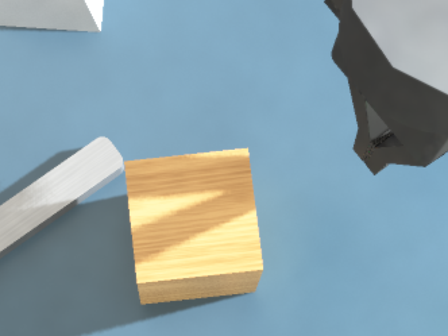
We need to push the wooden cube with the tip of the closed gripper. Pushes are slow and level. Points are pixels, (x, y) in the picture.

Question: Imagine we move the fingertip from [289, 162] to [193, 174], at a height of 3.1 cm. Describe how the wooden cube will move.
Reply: It slides, and turns counterclockwise by about 35° (seen from above).
